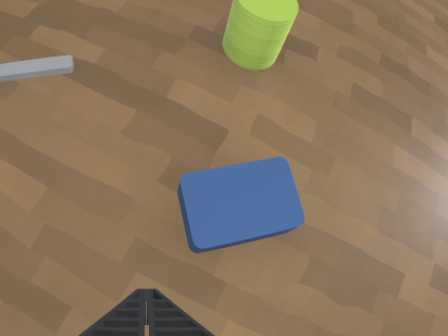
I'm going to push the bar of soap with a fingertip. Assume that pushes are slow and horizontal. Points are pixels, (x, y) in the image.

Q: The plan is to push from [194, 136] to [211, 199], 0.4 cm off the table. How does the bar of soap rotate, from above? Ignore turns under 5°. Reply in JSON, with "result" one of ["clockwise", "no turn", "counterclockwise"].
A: {"result": "counterclockwise"}
